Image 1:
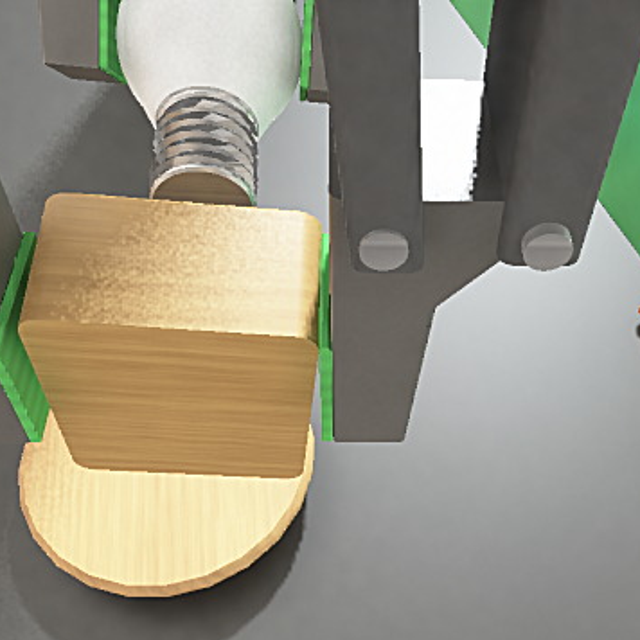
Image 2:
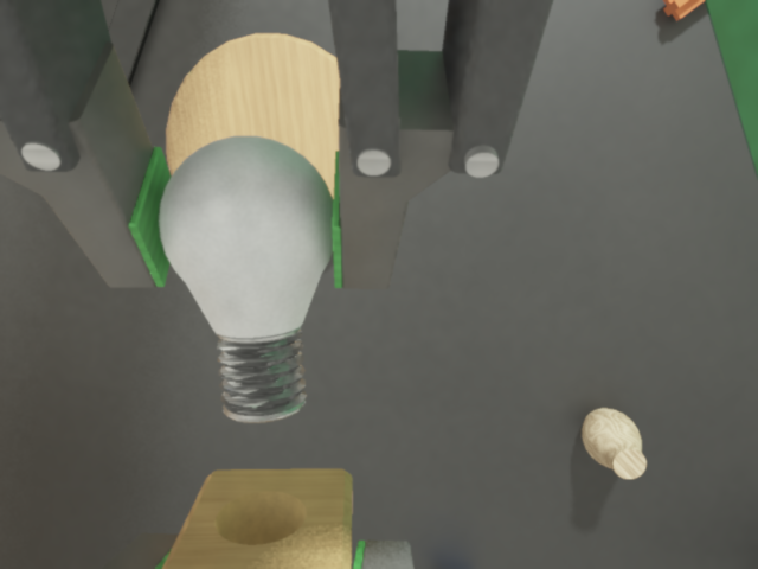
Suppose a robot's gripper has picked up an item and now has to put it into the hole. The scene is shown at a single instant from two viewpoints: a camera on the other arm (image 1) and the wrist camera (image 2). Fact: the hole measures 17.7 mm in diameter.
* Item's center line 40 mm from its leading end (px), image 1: (212, 33)
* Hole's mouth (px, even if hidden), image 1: (186, 288)
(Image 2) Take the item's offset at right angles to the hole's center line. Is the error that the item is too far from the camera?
Yes
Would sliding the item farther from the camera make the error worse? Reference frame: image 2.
Yes
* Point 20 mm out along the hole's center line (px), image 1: (199, 179)
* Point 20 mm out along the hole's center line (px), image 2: (258, 422)
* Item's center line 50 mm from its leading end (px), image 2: (245, 151)
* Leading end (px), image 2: (265, 406)
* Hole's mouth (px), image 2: (261, 516)
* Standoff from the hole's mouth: 20.5 mm
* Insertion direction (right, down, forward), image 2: [-0.02, 0.98, 0.20]
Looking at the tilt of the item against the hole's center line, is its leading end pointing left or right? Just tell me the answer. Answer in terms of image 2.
Right
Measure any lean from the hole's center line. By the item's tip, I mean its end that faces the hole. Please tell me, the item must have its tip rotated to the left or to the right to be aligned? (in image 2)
To the left.
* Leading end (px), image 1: (202, 206)
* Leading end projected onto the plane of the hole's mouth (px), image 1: (190, 314)
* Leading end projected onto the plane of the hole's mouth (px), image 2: (267, 497)
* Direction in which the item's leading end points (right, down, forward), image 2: [0.03, 0.98, 0.21]
